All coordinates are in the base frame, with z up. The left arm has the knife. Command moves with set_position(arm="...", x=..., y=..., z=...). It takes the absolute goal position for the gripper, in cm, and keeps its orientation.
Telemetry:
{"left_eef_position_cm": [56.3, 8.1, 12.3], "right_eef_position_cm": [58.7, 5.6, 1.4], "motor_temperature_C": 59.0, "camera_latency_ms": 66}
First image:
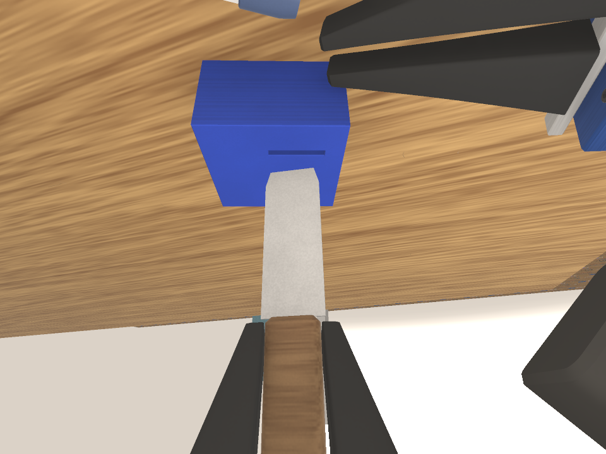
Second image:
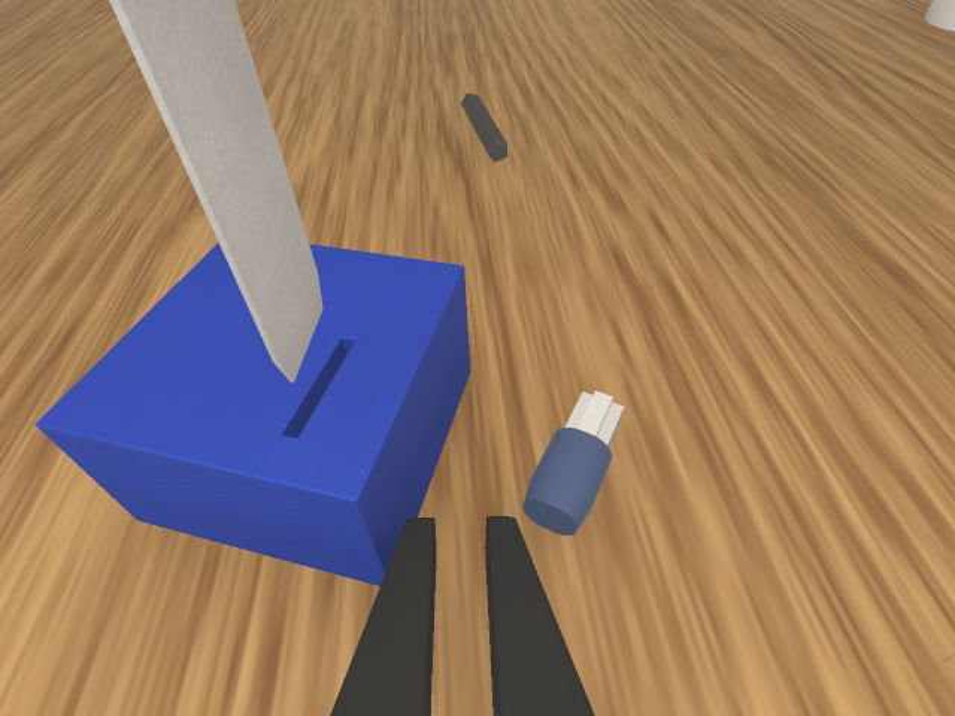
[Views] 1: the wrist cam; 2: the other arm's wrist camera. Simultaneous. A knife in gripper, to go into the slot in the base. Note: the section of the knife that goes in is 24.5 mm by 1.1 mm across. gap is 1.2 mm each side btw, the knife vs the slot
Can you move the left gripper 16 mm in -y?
set_position(arm="left", x=56.3, y=6.5, z=12.3)
